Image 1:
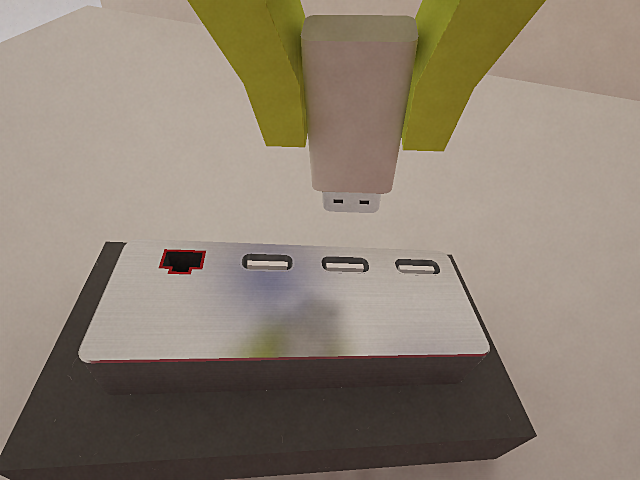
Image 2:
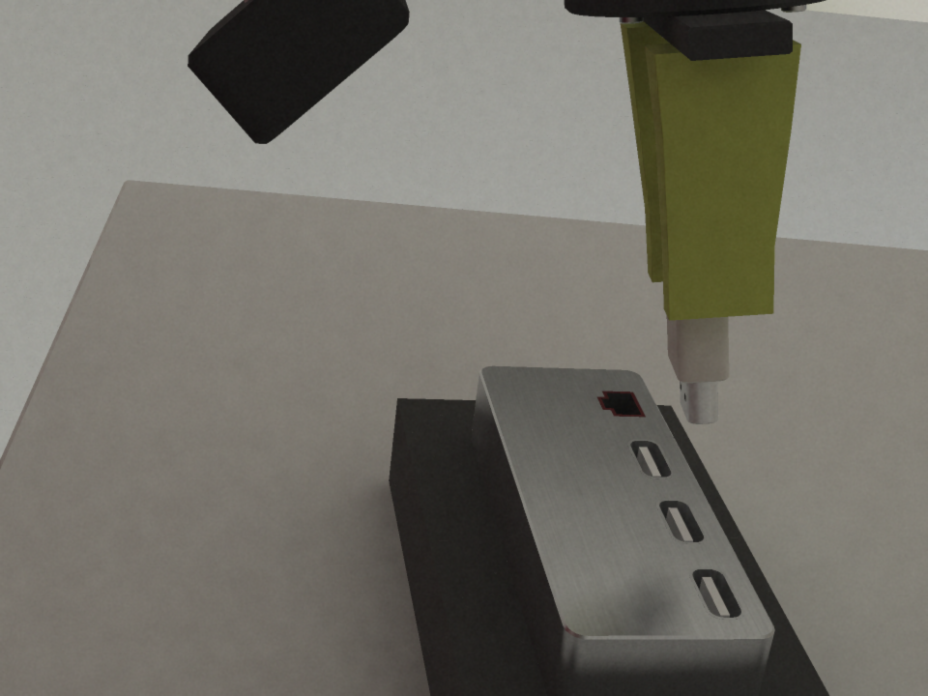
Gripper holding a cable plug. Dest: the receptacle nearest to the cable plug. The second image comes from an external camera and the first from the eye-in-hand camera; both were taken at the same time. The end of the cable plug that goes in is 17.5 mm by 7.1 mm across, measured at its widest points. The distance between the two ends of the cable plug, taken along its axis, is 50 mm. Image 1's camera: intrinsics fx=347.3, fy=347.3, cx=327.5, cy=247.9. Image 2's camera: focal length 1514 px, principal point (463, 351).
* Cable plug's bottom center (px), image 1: (351, 204)
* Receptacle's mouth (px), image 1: (345, 264)
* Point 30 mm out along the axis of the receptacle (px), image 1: (363, 199)
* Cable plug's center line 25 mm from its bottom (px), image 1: (354, 137)
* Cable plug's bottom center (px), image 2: (699, 411)
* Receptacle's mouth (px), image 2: (681, 521)
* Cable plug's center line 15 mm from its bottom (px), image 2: (697, 349)
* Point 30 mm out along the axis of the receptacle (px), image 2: (704, 410)
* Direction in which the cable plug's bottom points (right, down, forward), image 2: [0.07, 0.95, 0.29]
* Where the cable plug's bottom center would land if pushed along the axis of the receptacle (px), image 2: (678, 512)
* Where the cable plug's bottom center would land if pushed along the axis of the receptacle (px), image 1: (336, 263)
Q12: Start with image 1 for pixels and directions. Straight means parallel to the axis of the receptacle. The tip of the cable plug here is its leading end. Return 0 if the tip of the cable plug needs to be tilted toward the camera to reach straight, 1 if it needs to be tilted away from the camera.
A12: 0
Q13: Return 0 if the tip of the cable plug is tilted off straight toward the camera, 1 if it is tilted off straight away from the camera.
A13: 1
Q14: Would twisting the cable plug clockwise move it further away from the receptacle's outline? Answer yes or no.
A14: Yes
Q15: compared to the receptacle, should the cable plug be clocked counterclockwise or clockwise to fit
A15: counterclockwise
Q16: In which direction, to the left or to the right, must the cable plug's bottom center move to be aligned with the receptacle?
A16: Right
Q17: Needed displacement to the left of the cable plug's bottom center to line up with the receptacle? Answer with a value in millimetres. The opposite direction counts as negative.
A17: -3
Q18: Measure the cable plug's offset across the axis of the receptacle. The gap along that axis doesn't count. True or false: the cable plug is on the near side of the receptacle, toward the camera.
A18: True
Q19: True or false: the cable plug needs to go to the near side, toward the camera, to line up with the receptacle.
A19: False
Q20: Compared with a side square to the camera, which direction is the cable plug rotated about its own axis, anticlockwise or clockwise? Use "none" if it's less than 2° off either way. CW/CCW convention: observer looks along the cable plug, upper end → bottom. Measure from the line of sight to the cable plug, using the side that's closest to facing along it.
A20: none
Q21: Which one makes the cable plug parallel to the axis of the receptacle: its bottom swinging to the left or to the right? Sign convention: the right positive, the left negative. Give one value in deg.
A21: -8
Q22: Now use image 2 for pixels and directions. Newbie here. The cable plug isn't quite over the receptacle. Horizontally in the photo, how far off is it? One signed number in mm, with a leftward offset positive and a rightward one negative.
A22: +1 mm
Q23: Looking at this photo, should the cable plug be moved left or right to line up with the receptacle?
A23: It should be moved right.
